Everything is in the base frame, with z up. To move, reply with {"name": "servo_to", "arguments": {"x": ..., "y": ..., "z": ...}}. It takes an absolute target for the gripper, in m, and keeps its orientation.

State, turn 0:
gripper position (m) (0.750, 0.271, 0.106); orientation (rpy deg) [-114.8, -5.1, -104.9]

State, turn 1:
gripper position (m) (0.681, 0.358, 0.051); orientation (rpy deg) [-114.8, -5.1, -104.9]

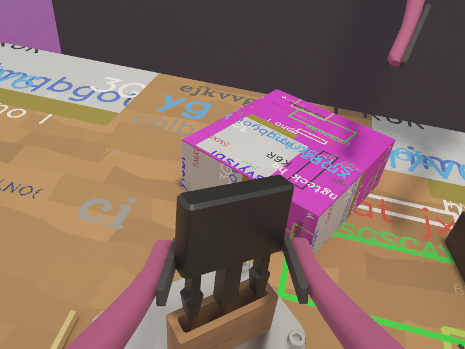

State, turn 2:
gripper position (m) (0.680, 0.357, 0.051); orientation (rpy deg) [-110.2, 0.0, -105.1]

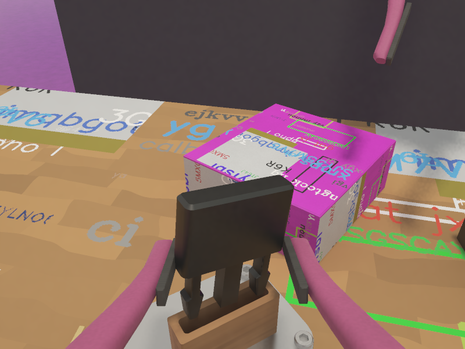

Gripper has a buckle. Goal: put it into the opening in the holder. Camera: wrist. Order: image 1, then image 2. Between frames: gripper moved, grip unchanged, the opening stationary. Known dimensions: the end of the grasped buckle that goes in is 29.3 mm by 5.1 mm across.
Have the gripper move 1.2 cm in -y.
{"name": "servo_to", "arguments": {"x": 0.680, "y": 0.345, "z": 0.051}}
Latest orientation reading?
[-110.2, 0.0, -105.1]
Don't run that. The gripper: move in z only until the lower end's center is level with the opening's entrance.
{"name": "servo_to", "arguments": {"x": 0.680, "y": 0.357, "z": 0.048}}
